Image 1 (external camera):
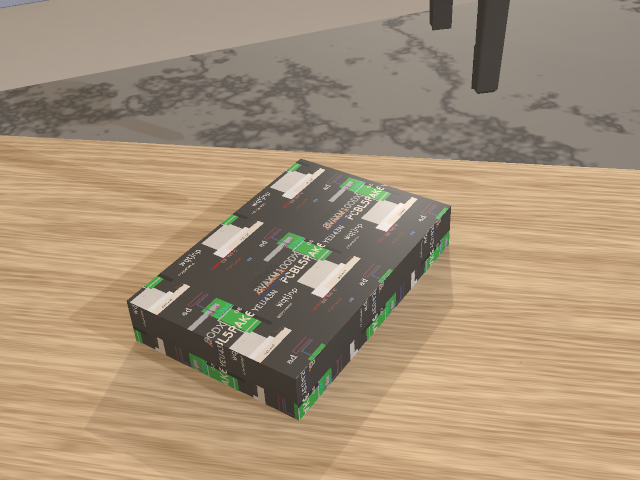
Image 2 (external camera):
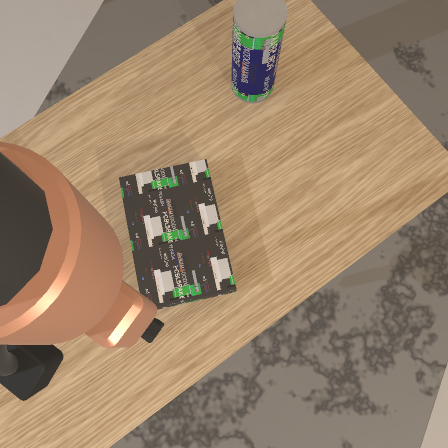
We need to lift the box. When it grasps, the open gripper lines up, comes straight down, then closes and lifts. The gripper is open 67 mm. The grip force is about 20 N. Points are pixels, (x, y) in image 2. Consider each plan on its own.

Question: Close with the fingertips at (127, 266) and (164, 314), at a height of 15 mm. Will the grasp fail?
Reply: Yes

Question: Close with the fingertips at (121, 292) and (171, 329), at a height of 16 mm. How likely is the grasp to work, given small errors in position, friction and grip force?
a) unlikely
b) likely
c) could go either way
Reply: a
